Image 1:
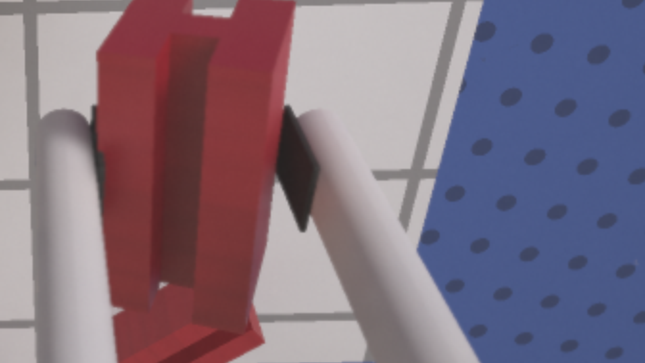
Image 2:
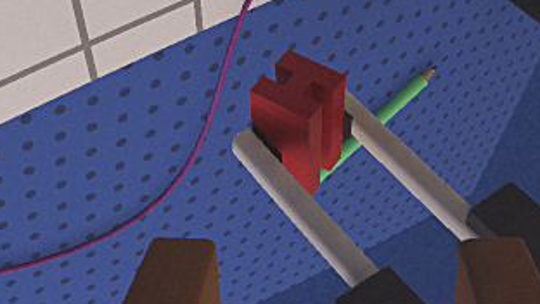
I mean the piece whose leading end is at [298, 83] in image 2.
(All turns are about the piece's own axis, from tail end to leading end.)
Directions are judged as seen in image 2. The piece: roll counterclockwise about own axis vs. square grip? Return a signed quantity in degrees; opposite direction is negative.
+21.1
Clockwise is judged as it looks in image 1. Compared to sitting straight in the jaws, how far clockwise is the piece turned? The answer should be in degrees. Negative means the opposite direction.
+21.1
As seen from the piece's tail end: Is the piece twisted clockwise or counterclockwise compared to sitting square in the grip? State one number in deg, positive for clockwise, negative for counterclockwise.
+21.1
